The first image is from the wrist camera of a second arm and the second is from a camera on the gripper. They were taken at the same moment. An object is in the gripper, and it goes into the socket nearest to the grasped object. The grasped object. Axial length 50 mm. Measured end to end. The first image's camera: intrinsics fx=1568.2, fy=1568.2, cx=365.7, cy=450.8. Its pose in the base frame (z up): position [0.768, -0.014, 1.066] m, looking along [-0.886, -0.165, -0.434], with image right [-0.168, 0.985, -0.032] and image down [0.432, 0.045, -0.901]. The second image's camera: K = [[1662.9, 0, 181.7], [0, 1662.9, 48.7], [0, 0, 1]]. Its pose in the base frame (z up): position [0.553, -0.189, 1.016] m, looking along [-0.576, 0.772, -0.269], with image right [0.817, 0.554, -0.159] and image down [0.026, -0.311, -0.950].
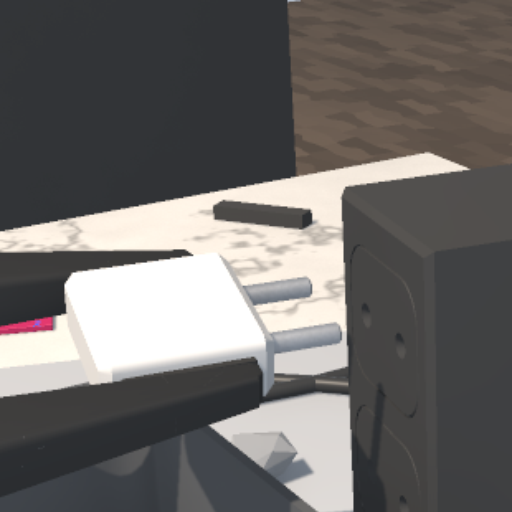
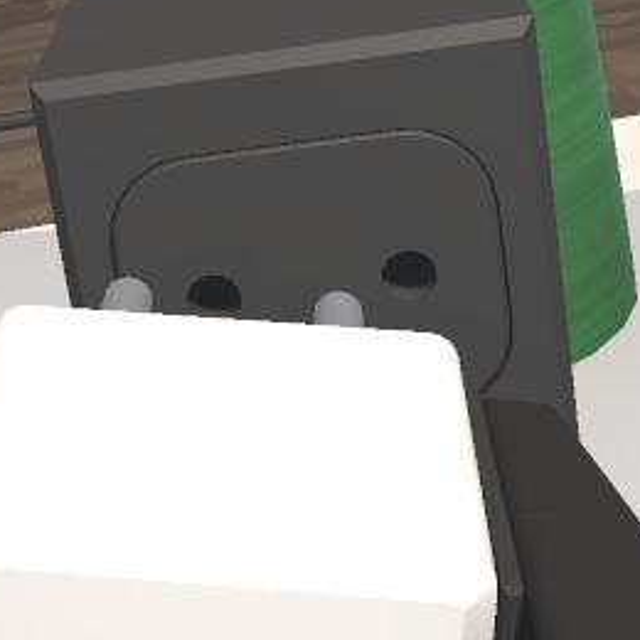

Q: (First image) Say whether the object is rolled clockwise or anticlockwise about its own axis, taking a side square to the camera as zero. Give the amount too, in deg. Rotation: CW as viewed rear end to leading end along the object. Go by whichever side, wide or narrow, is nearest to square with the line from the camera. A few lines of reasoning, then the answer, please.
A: Across its leading end, its midline runs from (324, 317) to (324, 300)
Square to the camera, that would run from (325, 319) to (322, 298)
So it's rolled about 33° clockwise
Final answer: clockwise, 33 deg
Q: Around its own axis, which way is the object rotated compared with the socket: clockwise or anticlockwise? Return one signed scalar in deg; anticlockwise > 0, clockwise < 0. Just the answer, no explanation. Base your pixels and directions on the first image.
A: -11
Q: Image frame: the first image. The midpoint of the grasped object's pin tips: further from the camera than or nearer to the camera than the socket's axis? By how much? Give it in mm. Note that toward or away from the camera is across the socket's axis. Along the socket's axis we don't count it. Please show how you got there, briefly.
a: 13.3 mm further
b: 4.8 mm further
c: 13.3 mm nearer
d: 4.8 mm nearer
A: The first image: leading end at (324, 309), socket at (382, 330)
The second image: leading end at (233, 304), socket at (311, 288)
Let g be the gap along the axis, d the offset away from the first image's camera, and s the offset downward in the first image
s ≈ -6.2 mm
In the first image it looks 11.2 mm out along the axis: 0.94 g + 0.33 d = 11.2
In the second image it looks -7.1 mm across the axis (right is positive): -0.88 d + 0.47 s = -7.1
Solving: g = 10.2 mm, d = 4.8 mm
Final answer: b
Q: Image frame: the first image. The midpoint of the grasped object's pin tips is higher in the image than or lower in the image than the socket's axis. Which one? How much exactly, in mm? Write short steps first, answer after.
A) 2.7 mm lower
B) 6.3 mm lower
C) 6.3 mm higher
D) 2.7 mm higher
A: Leading end at (324, 309), socket at (382, 330)
Gap along the axis ≈ 10.2 mm
Pushed straight in, it lands at (370, 301)
Its miss has a component of 30.4 px toward the top of the picture
Scale that way ≈ 4.86 px/mm
Offset = 30.4 / 4.86 = 6.3 mm
Final answer: C
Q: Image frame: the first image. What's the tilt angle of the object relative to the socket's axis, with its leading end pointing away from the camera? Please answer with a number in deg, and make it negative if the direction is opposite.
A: -1
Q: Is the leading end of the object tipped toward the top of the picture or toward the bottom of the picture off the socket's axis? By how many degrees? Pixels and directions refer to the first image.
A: 0 deg
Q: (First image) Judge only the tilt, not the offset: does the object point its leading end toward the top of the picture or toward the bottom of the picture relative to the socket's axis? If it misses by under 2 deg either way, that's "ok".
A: ok
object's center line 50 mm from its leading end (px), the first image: (82, 346)
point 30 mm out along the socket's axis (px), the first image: (242, 353)
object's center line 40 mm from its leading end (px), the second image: (203, 558)
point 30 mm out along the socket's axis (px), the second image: (316, 446)
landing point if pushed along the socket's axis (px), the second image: (236, 258)
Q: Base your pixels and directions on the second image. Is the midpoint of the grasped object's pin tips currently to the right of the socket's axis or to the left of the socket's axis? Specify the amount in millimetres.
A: left, 7.3 mm
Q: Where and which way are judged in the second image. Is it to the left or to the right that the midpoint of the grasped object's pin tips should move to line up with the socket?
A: right
